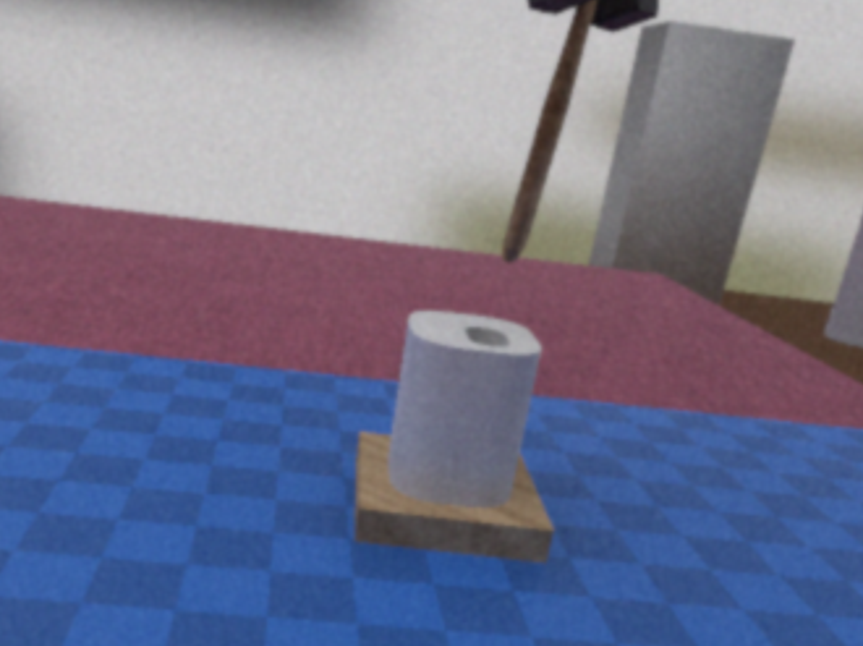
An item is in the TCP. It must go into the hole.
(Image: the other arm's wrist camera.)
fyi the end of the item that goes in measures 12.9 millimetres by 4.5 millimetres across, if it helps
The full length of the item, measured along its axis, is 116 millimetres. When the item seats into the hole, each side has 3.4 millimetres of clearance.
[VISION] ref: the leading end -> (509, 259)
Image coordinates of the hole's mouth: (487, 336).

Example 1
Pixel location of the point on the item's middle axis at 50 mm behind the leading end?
(572, 51)
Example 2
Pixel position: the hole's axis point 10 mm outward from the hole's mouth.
(493, 299)
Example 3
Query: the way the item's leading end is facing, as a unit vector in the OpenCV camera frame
[-0.21, 0.86, 0.46]
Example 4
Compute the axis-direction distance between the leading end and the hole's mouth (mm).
20.9 mm
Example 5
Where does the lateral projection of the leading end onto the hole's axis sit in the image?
(501, 258)
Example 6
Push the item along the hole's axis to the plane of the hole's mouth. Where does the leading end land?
(495, 337)
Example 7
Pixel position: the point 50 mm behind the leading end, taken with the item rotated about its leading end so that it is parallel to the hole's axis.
(549, 48)
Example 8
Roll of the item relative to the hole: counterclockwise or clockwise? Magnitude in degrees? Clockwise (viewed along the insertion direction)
Clockwise, 22°
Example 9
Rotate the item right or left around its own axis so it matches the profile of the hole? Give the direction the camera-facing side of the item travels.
Right
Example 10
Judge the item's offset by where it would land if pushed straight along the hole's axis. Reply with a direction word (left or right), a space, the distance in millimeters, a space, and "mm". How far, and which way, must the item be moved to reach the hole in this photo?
left 2.2 mm
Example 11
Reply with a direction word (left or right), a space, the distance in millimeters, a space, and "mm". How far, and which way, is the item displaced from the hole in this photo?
right 2.2 mm
